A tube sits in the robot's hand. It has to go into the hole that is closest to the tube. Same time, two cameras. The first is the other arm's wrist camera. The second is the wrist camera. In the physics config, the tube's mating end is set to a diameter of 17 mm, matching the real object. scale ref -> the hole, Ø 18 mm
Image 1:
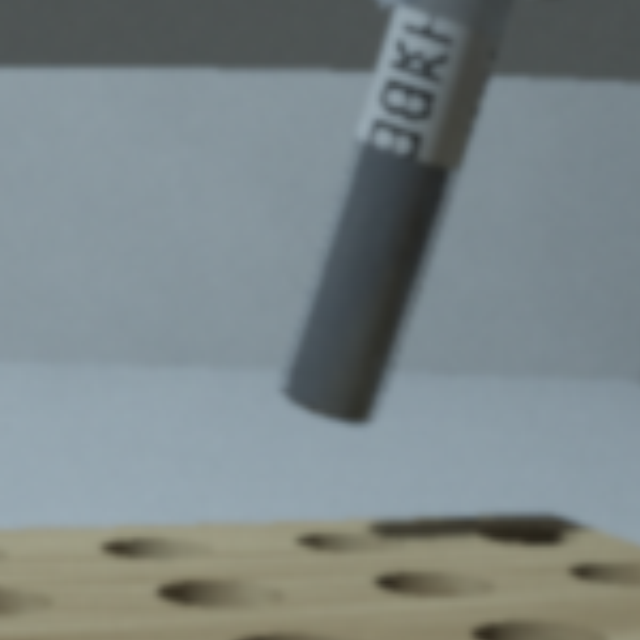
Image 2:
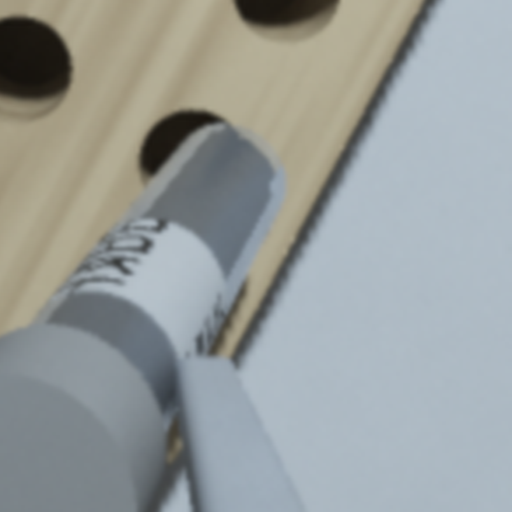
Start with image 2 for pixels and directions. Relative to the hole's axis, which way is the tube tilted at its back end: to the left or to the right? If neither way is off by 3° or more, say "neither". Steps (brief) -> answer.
Tip at [230, 178]
50 mm back along its center line: [138, 314]
If it were straight, that would be at [275, 285]
The difference has a component of 135.7 px to the left
At about 9.05 px/mm, that's 135.7 / 9.05 = 15.0 mm
Its back end leans asin(15.0 / 50) = 17° that way, so its tip points to the right
So: left
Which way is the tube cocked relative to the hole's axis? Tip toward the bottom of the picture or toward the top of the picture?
up
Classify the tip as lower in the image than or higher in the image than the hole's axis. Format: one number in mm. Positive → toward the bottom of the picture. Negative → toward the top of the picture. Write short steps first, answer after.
Tip at [230, 178], hole at [192, 162]
Gap along the axis ≈ 22.0 mm
Pushed straight in, it lands at [216, 146]
Its miss has a component of 16.3 px toward the top of the picture
Scale that way ≈ 6.02 px/mm
Offset = 16.3 / 6.02 = 2.7 mm
So: -2.7
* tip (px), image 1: [325, 406]
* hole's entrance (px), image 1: [349, 542]
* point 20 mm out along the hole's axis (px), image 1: [354, 419]
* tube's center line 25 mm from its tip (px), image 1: [374, 259]
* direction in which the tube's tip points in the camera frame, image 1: [-0.26, 0.92, 0.29]
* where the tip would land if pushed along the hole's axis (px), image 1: [320, 540]
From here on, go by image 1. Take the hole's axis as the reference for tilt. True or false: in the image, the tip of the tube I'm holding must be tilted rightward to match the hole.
True
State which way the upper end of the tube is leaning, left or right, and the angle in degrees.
Right, 16 degrees
